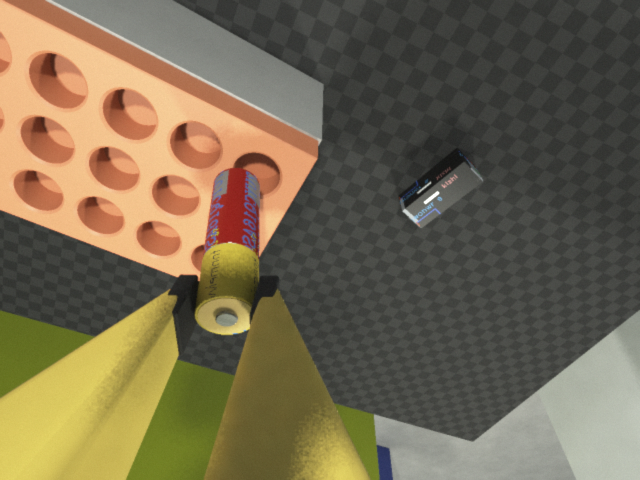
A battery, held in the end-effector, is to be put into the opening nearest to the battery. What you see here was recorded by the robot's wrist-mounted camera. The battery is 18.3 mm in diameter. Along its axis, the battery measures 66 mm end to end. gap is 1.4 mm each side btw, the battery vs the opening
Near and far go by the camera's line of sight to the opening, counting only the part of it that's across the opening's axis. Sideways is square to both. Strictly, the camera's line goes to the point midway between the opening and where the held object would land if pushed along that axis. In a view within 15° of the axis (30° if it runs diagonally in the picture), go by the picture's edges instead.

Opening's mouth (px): (255, 176)
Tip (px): (236, 186)
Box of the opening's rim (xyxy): [231, 153, 279, 196]
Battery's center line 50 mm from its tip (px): (229, 278)
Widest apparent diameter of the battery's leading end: 46 px
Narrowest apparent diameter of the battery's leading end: 37 px
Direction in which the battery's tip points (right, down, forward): [-0.09, -0.67, 0.73]
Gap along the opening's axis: 16.6 mm
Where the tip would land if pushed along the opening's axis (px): (243, 167)
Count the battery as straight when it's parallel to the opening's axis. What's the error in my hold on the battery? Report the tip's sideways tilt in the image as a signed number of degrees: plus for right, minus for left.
-7.9°
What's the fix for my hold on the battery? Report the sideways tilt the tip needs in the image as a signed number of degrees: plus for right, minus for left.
7.9°
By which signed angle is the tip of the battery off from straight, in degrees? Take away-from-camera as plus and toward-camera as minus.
-3.4°
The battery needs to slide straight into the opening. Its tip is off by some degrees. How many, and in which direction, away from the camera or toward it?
3.4 degrees, toward the camera.
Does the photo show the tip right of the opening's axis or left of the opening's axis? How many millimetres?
Left, 6.1 mm
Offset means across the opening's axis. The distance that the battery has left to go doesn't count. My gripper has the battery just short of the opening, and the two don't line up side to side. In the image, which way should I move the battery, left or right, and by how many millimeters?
Right, 6.1 mm
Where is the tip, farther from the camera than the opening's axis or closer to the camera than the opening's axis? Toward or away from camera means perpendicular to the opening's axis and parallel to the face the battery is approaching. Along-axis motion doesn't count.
Closer
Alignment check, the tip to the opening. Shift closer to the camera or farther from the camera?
Farther
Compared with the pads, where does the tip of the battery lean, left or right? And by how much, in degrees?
Left, 6.2°
